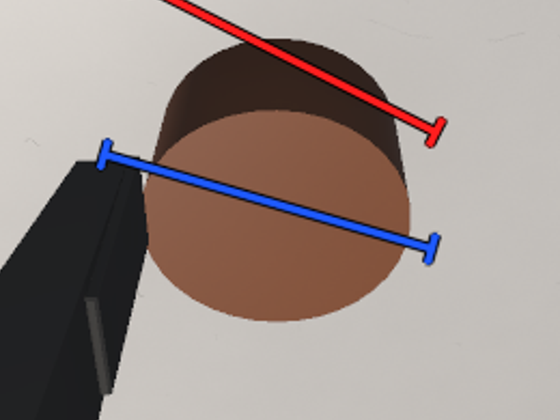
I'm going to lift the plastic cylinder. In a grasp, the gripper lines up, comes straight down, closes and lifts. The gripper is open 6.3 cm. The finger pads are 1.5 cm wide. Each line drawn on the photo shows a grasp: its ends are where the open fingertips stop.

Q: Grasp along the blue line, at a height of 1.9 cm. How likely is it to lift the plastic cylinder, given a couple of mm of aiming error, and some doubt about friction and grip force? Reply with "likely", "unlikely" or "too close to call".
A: likely
